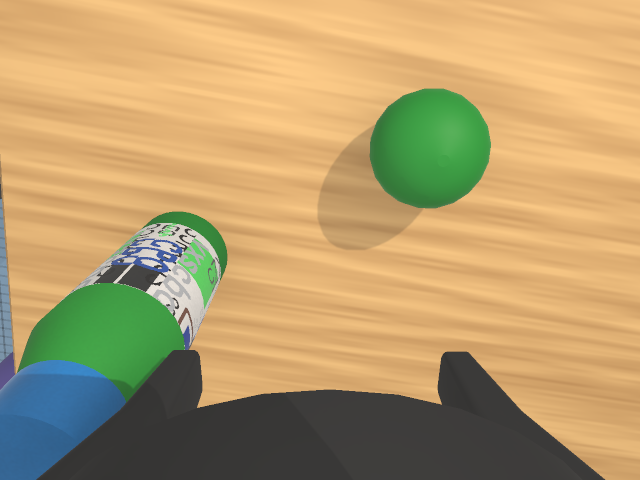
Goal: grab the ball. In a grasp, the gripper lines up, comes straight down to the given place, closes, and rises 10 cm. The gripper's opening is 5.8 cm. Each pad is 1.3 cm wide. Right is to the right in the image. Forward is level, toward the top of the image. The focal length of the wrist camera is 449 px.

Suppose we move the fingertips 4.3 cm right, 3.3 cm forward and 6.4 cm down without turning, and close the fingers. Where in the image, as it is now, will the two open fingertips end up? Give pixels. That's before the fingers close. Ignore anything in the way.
(358, 177) and (523, 178)

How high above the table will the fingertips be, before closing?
2.2 cm

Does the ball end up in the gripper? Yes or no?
Yes

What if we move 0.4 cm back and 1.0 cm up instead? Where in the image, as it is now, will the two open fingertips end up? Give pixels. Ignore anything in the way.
(192, 413) and (448, 414)

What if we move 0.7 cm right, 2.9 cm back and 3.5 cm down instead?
(253, 377) and (423, 378)

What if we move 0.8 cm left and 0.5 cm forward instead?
(164, 352) and (407, 353)

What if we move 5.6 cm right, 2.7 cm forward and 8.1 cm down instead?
(387, 184) and (534, 185)

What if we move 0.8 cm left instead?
(169, 371) and (407, 372)

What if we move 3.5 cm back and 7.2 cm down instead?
(250, 333) and (387, 334)
